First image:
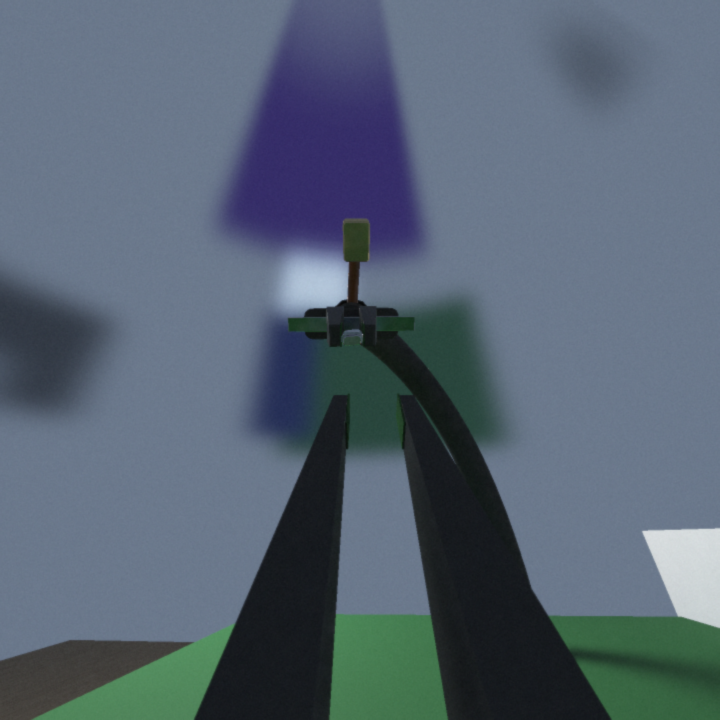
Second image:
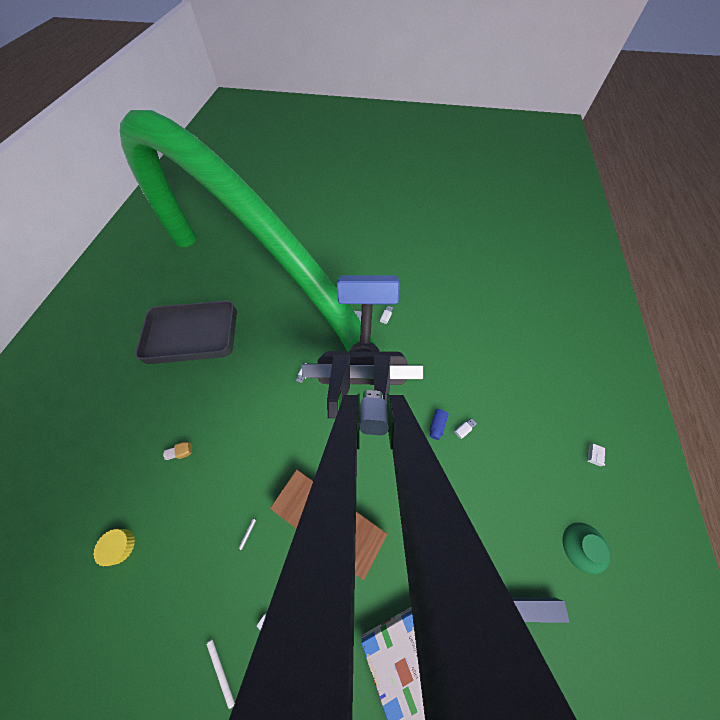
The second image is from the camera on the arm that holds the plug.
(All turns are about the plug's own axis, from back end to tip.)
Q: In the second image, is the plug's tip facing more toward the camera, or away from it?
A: away

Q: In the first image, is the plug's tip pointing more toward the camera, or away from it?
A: toward

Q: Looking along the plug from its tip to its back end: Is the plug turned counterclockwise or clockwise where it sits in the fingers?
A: counterclockwise
